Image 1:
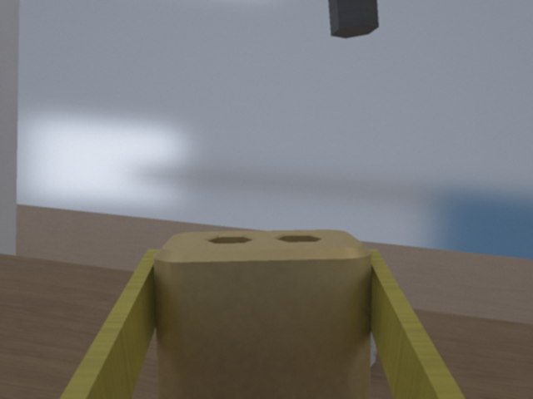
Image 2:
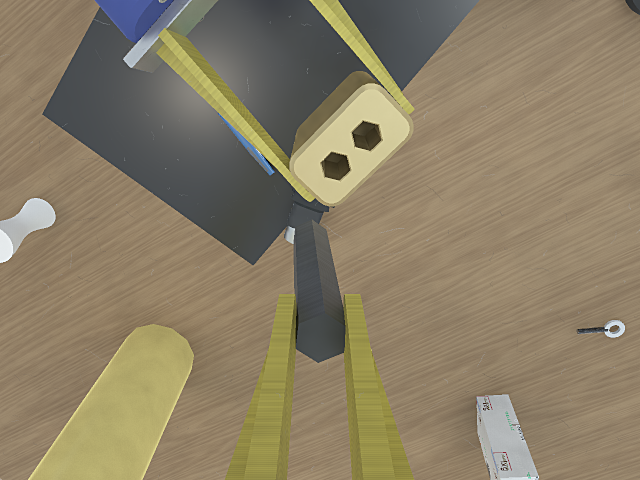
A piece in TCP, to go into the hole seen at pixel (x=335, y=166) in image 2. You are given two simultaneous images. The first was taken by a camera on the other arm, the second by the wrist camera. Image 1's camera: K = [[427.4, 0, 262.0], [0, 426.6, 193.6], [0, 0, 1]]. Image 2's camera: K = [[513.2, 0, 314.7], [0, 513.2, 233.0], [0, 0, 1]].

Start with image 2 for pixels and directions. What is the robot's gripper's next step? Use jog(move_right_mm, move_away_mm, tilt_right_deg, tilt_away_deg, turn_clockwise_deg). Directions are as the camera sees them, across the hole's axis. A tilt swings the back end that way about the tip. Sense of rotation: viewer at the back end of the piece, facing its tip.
jog(10.4, -10.2, -3, 3, -22)
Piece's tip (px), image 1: x=354, y=31
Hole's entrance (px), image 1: x=299, y=237
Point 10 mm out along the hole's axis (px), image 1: x=298, y=200
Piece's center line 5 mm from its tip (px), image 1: x=353, y=11
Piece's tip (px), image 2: x=309, y=236
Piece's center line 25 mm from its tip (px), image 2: x=313, y=264
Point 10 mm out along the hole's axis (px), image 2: x=336, y=173
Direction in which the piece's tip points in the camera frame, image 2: [-0.05, -0.32, 0.95]
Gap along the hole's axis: 53 mm
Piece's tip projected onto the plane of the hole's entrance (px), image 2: x=312, y=190
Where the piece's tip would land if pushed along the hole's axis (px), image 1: x=353, y=236
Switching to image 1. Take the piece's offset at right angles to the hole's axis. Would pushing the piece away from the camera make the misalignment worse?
Yes
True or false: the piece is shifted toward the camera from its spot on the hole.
False
